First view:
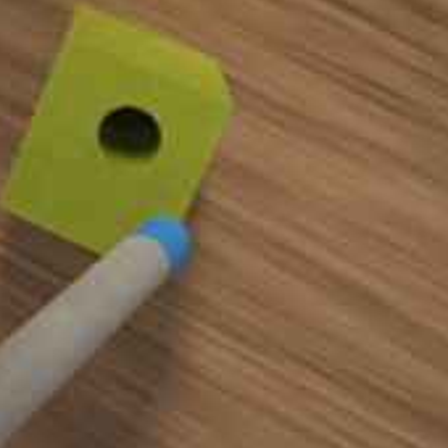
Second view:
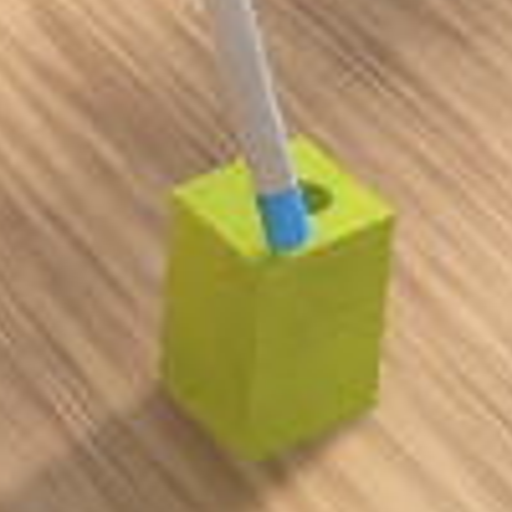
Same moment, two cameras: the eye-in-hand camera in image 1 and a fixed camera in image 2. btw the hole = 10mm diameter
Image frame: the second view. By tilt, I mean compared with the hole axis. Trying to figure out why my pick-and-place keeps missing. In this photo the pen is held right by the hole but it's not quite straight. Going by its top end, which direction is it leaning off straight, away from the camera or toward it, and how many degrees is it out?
Away from the camera, 6°

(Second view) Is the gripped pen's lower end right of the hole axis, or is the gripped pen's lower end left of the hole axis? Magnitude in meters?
0.0020 m left

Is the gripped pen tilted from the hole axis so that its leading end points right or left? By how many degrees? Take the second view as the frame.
17° right

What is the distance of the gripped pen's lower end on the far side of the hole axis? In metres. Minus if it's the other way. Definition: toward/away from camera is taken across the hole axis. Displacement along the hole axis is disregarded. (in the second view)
-0.0164

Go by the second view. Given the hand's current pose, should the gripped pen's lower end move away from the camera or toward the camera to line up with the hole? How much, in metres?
0.0164 m away
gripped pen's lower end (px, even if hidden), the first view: (166, 239)
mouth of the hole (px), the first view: (129, 136)
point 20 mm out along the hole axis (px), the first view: (128, 164)
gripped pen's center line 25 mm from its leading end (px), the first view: (113, 288)
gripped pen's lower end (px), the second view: (289, 241)
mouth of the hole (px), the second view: (304, 197)
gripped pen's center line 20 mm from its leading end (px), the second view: (264, 147)
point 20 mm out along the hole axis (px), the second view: (311, 111)
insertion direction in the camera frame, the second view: [0.01, 0.87, 0.50]
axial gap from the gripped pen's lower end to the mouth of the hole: 0.0026 m
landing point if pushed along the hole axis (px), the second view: (288, 252)
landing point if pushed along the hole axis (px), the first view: (166, 234)

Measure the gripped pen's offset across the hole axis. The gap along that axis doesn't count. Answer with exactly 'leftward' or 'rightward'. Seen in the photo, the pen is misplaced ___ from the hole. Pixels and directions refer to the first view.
rightward
